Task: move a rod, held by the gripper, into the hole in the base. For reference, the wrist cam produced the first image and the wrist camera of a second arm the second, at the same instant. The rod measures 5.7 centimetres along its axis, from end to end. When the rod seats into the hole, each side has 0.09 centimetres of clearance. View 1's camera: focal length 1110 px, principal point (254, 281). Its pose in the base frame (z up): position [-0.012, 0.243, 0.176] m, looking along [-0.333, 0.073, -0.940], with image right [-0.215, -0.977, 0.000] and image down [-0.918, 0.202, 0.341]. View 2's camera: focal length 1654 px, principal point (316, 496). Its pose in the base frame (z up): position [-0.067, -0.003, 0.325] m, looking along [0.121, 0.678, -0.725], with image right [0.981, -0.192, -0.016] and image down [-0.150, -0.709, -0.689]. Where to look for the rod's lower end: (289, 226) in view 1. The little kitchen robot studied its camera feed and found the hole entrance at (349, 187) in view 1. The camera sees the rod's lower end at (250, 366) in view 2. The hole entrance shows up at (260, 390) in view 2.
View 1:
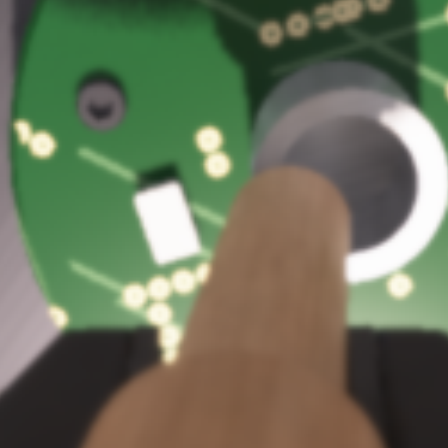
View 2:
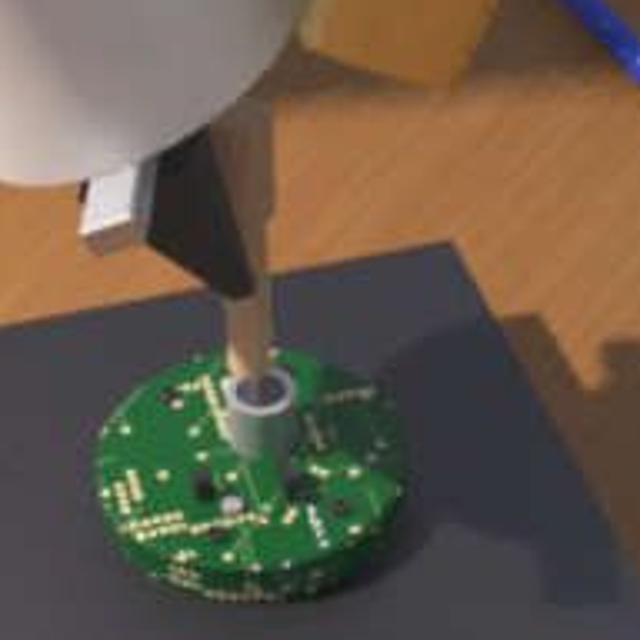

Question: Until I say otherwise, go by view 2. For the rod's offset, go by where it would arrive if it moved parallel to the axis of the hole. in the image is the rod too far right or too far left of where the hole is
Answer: too far left
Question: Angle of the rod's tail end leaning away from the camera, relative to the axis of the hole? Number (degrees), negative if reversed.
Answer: 5
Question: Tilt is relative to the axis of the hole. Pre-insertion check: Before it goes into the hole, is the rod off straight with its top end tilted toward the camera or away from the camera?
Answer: Its top end is tilted 5° away from the camera.
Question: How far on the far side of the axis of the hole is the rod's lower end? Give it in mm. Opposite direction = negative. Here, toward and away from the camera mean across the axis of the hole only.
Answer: 4.6
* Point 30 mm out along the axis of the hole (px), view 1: (399, 353)
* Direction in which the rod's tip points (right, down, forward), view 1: [0.09, -0.34, 0.94]
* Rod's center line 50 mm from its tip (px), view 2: (240, 146)
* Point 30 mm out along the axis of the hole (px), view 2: (254, 273)
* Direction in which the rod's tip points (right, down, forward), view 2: [0.01, 0.75, 0.66]
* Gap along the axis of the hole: 2.6 mm
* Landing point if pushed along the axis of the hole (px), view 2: (251, 375)
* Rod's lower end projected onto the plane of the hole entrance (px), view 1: (288, 215)
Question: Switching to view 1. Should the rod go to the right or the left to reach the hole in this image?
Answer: The right
